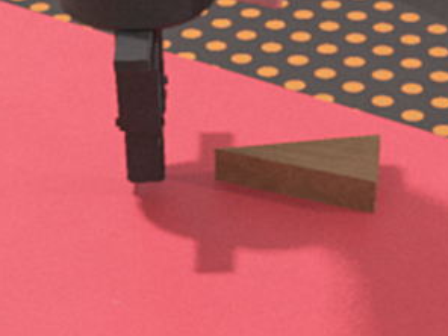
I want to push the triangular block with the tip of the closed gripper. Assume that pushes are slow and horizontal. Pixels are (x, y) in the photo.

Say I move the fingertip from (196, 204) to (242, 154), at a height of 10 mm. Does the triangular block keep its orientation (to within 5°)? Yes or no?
No
